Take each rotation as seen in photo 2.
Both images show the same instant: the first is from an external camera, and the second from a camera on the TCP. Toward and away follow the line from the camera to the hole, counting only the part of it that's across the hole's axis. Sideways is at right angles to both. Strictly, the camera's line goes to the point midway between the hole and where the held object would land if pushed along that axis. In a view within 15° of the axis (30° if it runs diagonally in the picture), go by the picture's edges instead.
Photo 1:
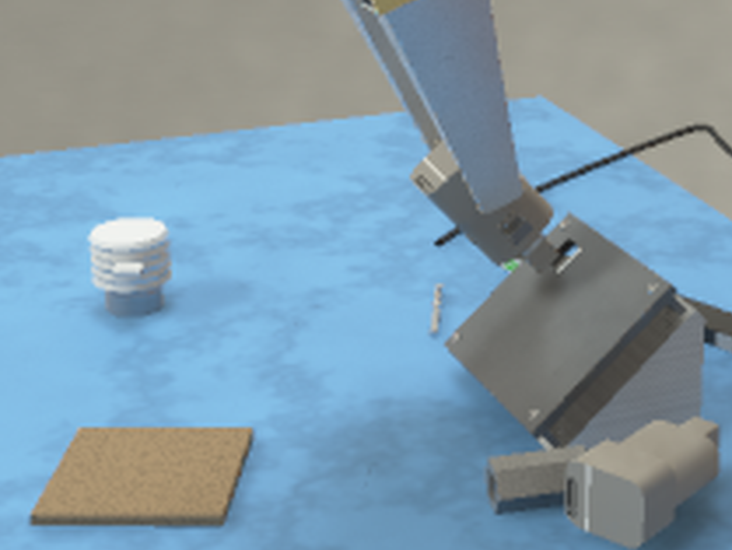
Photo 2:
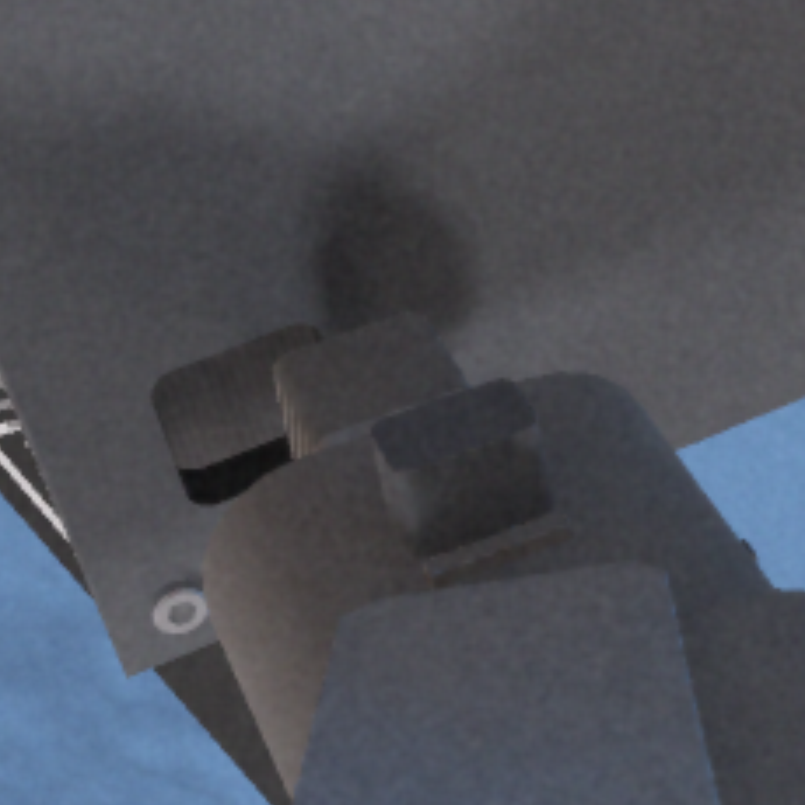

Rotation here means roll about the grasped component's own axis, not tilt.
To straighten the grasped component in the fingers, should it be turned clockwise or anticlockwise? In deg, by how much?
3.9° anticlockwise

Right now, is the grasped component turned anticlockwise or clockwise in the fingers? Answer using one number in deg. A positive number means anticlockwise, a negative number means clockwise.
-3.9

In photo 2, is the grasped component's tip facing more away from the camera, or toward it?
away
